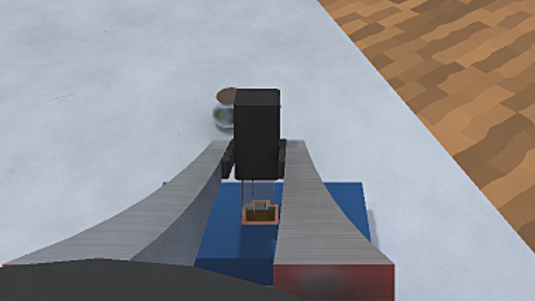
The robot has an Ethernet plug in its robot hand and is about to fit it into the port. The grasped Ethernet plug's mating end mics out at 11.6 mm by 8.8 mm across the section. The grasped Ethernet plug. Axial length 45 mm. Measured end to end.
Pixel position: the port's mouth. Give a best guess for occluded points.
(260, 214)
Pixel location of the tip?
(258, 204)
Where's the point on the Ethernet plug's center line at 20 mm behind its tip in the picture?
(257, 158)
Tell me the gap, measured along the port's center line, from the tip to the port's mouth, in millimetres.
11.9
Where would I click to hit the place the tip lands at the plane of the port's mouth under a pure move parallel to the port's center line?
(259, 225)
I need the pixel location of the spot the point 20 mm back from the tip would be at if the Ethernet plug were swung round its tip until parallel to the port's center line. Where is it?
(256, 166)
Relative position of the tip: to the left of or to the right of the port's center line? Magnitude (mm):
0.6 mm left
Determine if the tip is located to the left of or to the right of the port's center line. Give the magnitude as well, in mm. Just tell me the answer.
0.6 mm left
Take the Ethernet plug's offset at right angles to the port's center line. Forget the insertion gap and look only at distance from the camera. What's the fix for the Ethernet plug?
Move it away from the camera.
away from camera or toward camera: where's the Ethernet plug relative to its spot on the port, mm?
toward camera, 5.3 mm
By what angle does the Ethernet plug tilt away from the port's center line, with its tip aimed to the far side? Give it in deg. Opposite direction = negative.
-10.9
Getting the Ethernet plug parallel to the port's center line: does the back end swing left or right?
left
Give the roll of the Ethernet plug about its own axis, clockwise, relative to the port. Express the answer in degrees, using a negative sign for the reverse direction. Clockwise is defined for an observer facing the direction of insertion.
0.0
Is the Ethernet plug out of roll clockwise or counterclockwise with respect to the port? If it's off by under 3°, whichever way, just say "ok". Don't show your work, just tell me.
ok
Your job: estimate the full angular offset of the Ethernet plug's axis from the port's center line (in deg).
11.1
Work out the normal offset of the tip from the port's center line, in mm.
5.3
